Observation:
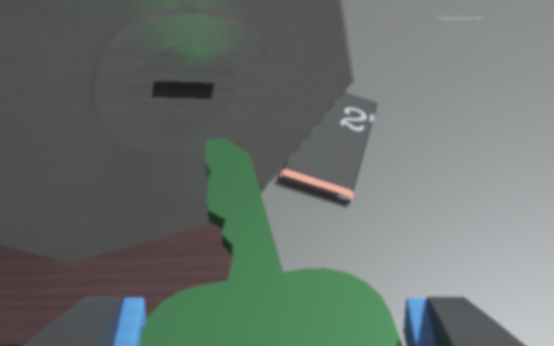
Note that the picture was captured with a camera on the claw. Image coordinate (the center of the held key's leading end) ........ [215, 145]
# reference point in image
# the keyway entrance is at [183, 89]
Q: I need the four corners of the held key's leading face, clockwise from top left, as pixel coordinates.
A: [206, 140], [223, 137], [224, 150], [207, 152]
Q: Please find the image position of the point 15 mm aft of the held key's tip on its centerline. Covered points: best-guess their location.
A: [242, 248]
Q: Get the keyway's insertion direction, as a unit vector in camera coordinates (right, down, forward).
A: [-0.21, -0.79, 0.57]
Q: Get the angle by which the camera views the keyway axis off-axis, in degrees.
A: 41
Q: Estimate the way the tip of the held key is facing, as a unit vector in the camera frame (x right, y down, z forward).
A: [-0.21, -0.79, 0.57]
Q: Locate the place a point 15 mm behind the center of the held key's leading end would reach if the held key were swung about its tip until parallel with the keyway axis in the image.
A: [242, 248]
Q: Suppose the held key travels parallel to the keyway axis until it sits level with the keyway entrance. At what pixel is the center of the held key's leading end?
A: [202, 97]
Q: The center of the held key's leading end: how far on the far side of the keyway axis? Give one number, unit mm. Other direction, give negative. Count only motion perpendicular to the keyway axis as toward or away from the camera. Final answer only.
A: 1.7
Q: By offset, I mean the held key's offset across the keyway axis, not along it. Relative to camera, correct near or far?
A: Near
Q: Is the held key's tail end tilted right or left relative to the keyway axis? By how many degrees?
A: 0°
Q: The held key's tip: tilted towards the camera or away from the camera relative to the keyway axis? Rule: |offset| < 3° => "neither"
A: neither
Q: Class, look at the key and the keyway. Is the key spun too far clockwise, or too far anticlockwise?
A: anticlockwise
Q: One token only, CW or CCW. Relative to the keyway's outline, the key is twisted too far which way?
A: CCW
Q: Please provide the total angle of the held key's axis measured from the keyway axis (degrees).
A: 0
